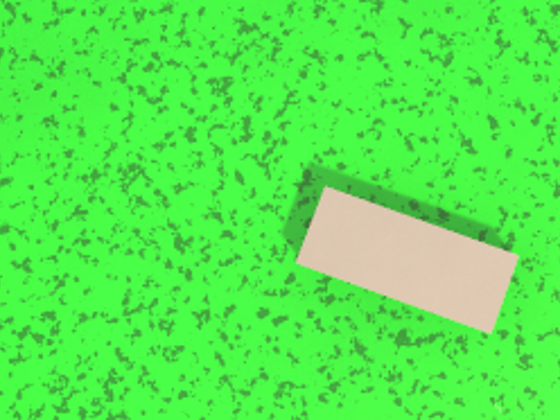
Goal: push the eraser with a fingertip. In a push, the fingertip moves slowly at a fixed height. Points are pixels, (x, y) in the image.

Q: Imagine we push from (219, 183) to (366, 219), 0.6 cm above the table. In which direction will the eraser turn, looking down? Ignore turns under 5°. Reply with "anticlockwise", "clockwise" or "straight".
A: clockwise
